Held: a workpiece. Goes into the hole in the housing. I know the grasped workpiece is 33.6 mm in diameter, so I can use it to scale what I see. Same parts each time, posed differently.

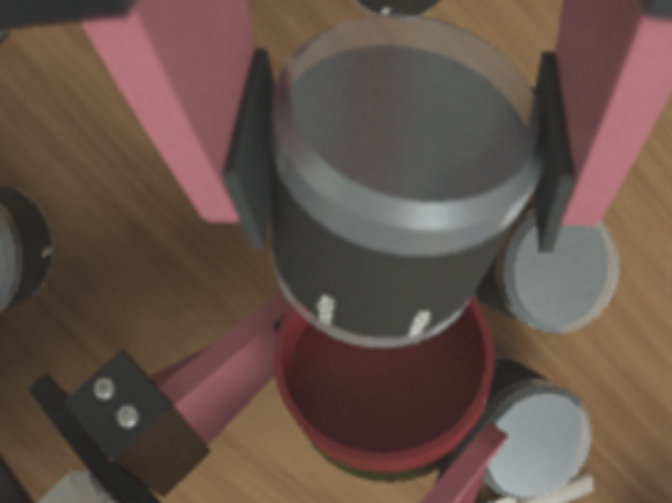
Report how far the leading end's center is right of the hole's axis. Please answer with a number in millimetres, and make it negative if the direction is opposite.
1.2

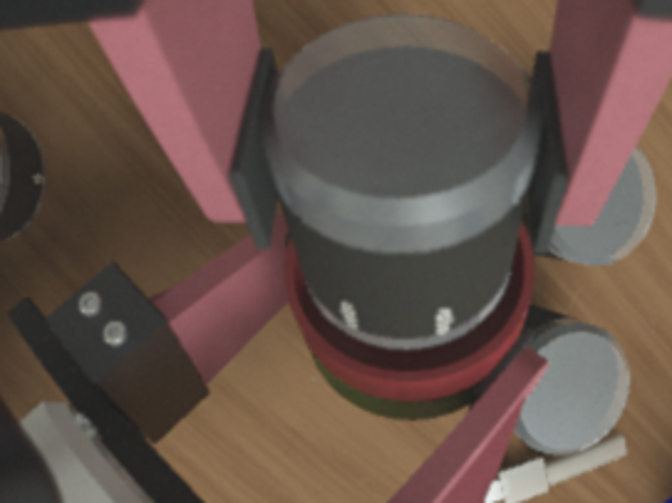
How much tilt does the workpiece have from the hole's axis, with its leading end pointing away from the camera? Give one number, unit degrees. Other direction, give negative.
0
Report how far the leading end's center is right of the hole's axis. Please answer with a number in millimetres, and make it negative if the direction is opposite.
-0.3

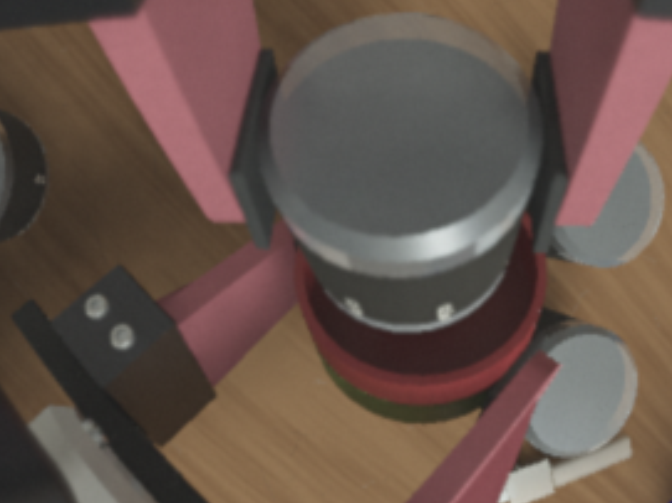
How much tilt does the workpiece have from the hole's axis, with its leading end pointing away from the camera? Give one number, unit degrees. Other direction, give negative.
11
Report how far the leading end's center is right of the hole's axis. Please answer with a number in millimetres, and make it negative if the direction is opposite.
-1.7

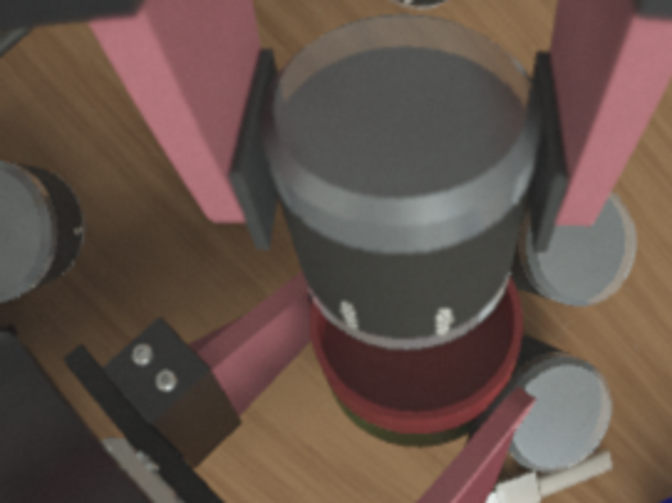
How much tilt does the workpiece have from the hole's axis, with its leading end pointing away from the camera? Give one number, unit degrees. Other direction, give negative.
0
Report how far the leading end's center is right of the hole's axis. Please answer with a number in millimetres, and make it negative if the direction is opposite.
-1.0

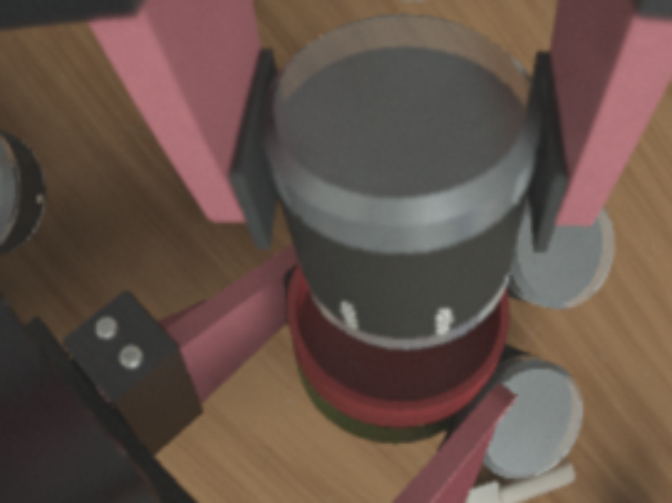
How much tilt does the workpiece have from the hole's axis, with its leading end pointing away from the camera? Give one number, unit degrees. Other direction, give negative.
2

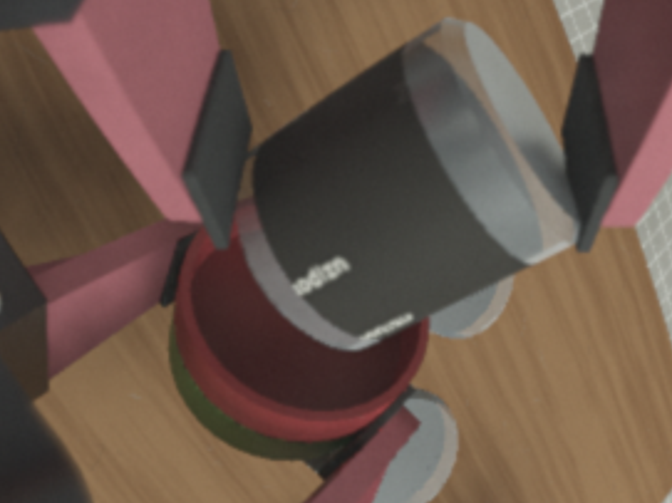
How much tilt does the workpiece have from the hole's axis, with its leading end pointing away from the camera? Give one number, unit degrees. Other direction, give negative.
-18
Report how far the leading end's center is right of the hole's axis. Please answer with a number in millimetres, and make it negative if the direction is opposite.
-4.0

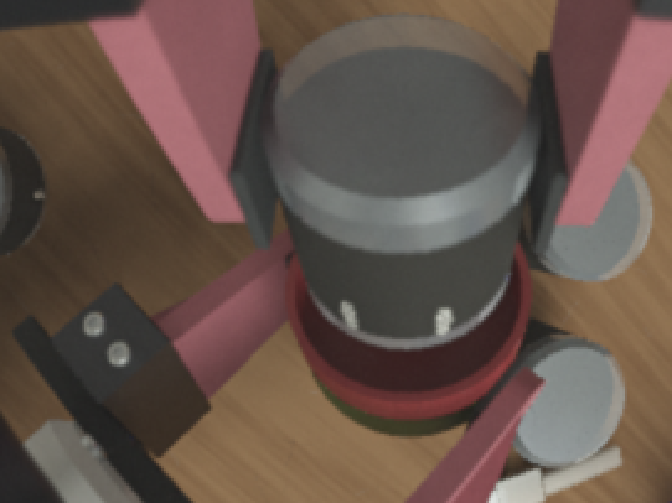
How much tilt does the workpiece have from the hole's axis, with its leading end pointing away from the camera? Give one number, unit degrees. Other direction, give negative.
0
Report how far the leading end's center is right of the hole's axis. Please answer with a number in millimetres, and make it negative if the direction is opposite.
0.0
